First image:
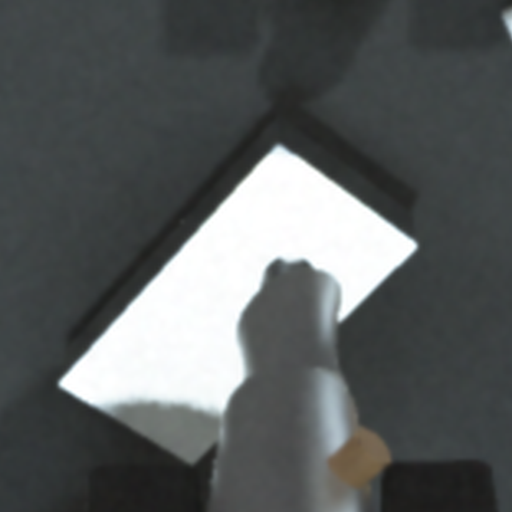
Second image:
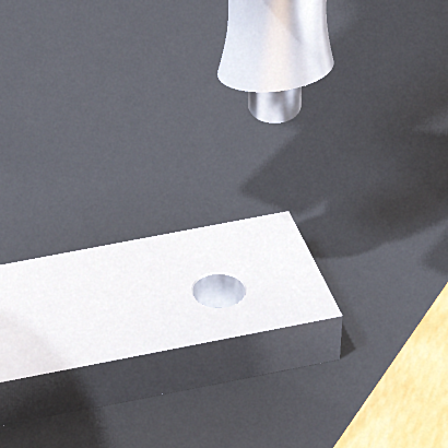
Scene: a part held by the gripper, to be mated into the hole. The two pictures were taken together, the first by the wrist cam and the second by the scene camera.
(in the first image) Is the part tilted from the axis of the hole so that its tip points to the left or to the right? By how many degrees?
0.0°
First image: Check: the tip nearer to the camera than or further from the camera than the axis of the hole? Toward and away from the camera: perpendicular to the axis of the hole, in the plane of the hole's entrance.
nearer
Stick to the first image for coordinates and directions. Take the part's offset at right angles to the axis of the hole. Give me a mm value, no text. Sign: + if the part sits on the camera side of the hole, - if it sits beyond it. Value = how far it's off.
12
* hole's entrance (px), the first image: (289, 277)
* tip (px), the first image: (288, 284)
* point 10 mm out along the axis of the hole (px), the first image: (290, 326)
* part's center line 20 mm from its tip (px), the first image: (289, 400)
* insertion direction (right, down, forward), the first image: [0.00, -0.66, 0.75]
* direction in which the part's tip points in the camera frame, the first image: [0.00, -0.66, 0.75]
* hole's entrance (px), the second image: (218, 289)
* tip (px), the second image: (274, 108)
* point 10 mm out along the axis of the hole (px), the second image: (219, 226)
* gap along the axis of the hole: 20 mm
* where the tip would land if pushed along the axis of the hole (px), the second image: (270, 236)
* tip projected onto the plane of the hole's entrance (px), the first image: (286, 188)
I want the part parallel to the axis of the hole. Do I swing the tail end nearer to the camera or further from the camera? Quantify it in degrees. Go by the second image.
0.0°
